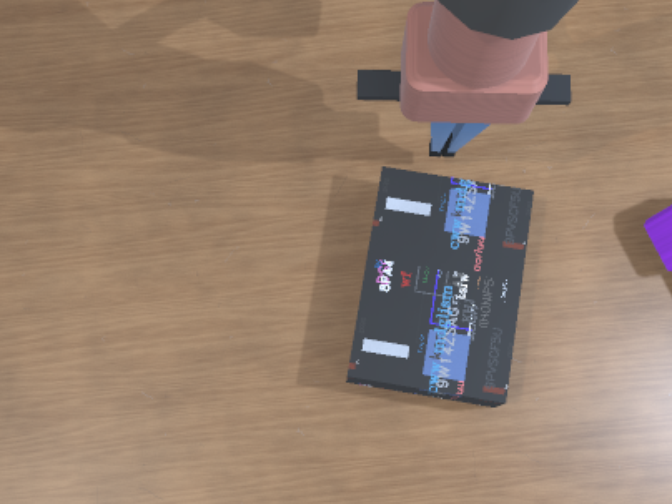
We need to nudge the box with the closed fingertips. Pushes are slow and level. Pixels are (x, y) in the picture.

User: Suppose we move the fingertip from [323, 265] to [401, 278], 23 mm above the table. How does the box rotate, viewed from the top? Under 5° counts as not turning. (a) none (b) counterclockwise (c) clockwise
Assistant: a
